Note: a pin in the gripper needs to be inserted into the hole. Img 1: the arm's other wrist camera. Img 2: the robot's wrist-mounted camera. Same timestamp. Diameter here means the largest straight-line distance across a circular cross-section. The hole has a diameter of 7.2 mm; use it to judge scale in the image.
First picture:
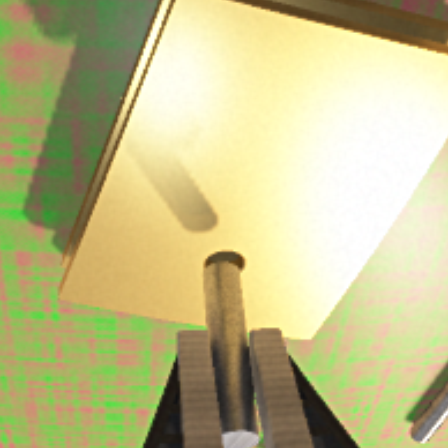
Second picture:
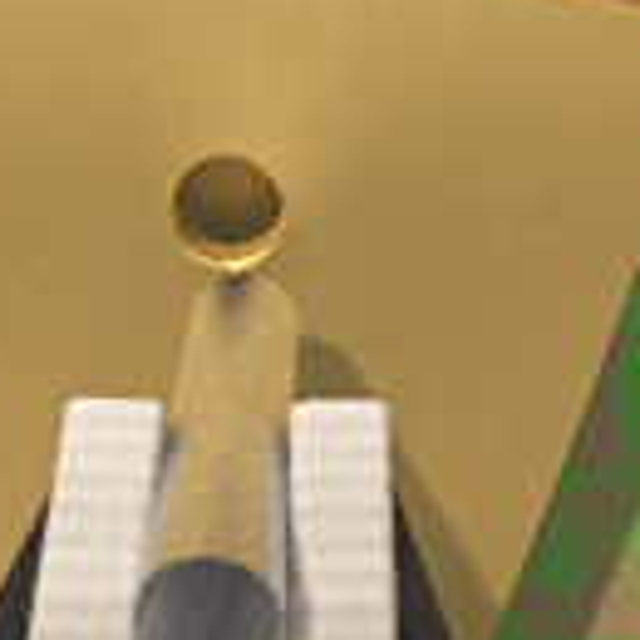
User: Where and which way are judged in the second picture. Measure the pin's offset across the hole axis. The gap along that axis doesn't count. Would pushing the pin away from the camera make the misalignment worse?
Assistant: Yes

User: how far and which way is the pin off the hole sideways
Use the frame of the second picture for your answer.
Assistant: 2 mm right
